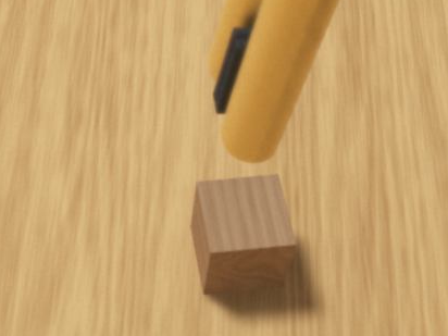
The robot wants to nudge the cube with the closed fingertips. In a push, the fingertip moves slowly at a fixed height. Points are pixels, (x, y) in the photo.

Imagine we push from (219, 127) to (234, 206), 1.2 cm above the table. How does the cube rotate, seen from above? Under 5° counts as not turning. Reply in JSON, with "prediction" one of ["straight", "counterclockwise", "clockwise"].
{"prediction": "straight"}
